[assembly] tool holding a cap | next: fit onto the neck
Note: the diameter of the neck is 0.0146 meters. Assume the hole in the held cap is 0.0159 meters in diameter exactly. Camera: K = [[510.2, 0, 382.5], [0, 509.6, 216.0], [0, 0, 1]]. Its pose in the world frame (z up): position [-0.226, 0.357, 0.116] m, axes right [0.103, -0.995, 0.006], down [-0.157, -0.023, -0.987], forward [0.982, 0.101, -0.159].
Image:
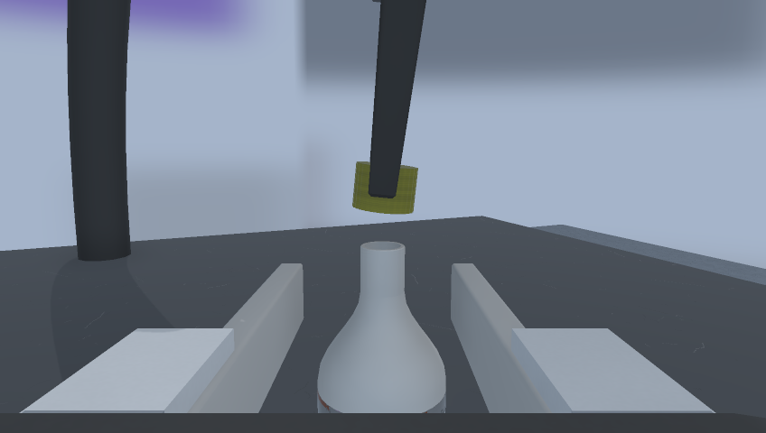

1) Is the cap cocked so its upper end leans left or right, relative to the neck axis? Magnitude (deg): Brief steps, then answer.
Leading end at [382, 208]
10 mm back along its center line: [385, 179]
If it were straight, that would be at [383, 178]
The difference has a component of 2.8 px right
At about 3.02 px/mm, that's 2.8 / 3.02 = 0.9 mm
Its upper end leans asin(0.9 / 10) = 5° that way, so its leading end points left
=> 5° right
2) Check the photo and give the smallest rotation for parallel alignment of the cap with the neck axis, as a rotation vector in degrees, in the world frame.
[-5, 0, 0]
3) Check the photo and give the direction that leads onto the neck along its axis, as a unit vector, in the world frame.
[0.00, 0.00, -1.00]
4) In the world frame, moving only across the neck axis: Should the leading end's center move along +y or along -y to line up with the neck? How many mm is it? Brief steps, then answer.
Move right ≈ 0.1 mm, along [0.10, -0.99, 0.00]
Move to the far side ≈ -4.4 mm, along [0.99, 0.10, 0.00]
y: 0.1 × -0.99 + -4.4 × 0.1 = -0.5 mm
=> 0.5 mm -y
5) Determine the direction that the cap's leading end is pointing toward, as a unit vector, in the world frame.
[-0.01, 0.09, -1.00]
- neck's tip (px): [382, 245]
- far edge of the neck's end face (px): [382, 241]
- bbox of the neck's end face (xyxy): [360, 241, 404, 250]
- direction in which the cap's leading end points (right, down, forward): [-0.10, 0.98, 0.16]
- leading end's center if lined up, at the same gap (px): [382, 210]
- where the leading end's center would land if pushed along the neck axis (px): [382, 242]
